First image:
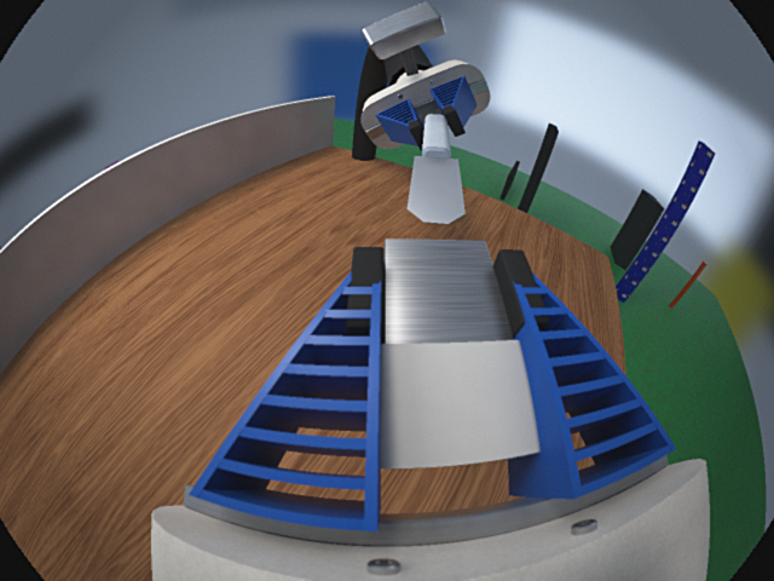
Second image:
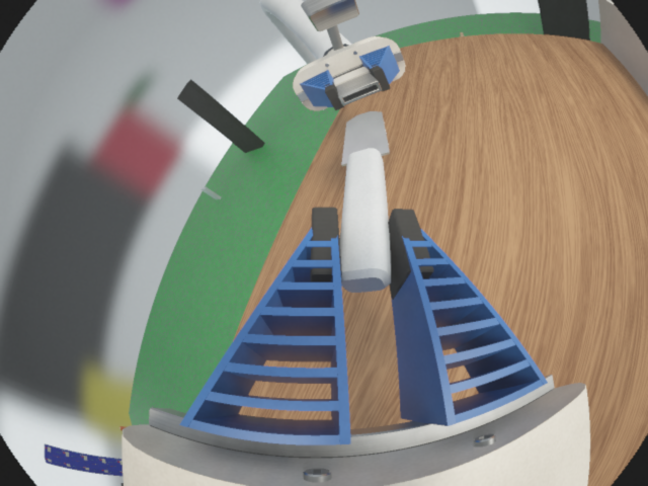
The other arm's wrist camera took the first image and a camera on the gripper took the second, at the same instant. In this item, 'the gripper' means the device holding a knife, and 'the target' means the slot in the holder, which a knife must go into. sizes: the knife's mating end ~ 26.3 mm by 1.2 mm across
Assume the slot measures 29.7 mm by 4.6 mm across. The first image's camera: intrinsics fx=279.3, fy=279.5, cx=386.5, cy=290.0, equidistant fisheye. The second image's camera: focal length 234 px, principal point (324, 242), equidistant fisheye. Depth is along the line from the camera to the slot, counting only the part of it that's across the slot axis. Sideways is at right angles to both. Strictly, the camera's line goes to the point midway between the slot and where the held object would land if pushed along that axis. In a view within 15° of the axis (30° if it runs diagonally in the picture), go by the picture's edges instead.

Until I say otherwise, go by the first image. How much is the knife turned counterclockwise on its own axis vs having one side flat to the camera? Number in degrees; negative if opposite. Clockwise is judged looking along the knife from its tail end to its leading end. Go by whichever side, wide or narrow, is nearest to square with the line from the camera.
4
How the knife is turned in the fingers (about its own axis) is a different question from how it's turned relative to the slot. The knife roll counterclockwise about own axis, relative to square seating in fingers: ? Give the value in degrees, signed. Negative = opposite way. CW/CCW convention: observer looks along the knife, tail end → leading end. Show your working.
Across its leading end, its midline runs from (423, 222) to (448, 224)
Square in the fingers, that would run from (424, 226) to (447, 220)
So it's rolled about 27° counterclockwise
Answer: 27
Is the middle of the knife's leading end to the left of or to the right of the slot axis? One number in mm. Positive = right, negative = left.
2.1
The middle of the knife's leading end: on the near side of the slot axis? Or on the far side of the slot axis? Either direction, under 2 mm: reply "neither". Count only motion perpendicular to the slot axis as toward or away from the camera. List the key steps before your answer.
The first image: leading end at (435, 223), slot at (434, 248)
The second image: leading end at (364, 113), slot at (360, 93)
Let g be the gap along the axis, d the offset away from the first image's camera, and s the offset to the right in the first image
s ≈ 2.1 mm
In the first image it looks 10.8 mm out along the axis: 0.71 g - 0.7 d + 0.01 s = 10.8
In the second image it looks 14.8 mm out along the axis: 0.29 g + 0.91 d - 0.29 s = 14.8
Solving: g = 24.3 mm, d = 9.2 mm
Answer: Far side
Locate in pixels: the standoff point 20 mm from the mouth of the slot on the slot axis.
(428, 213)
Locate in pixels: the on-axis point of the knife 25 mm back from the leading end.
(436, 191)
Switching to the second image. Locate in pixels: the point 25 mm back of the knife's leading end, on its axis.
(364, 127)
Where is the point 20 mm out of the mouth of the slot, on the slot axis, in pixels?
(364, 100)
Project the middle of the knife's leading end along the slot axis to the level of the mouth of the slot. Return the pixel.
(359, 103)
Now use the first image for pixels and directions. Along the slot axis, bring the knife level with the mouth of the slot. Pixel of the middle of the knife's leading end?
(443, 265)
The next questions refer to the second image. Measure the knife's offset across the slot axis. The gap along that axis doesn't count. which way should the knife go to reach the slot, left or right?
right
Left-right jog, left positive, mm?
-4.5 mm
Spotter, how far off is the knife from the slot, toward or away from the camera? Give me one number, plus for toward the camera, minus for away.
-8.2 mm
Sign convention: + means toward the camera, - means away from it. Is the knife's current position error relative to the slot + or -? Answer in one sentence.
The error is -.
